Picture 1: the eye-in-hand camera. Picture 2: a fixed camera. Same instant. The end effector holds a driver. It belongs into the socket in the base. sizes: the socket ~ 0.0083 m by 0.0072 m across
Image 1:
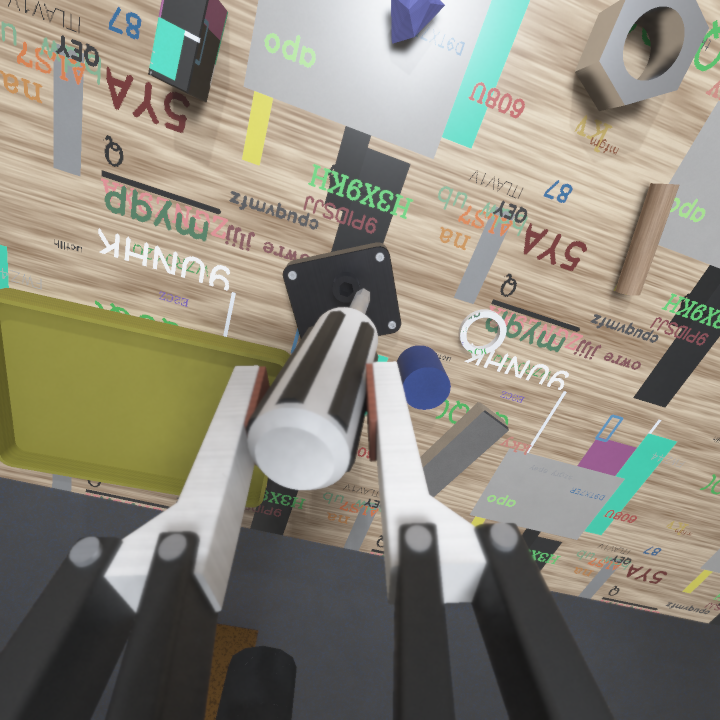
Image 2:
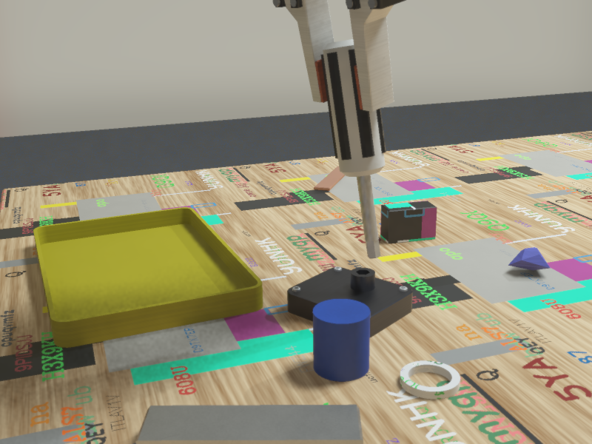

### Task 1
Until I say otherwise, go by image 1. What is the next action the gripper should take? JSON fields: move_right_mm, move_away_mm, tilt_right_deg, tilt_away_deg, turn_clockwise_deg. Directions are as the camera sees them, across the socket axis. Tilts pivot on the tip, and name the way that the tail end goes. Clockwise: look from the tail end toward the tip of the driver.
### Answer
{"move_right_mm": -8.7, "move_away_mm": -0.1, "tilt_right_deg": 10, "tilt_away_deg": -2, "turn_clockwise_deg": -10}
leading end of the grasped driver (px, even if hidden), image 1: (363, 295)
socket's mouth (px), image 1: (346, 289)
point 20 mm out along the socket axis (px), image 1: (345, 301)
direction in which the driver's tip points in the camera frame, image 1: [0.14, -0.46, 0.88]
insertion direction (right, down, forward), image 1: [-0.03, -0.43, 0.90]
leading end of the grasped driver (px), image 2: (374, 256)
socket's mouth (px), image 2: (362, 272)
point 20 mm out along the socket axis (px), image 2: (363, 239)
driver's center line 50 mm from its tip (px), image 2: (362, 168)
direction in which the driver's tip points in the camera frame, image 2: [0.15, 0.97, 0.21]
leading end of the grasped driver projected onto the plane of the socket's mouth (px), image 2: (373, 276)
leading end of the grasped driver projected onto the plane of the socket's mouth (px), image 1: (362, 288)

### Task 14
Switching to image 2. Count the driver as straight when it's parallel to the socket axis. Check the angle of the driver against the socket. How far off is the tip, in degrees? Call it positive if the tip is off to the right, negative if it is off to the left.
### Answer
+8°
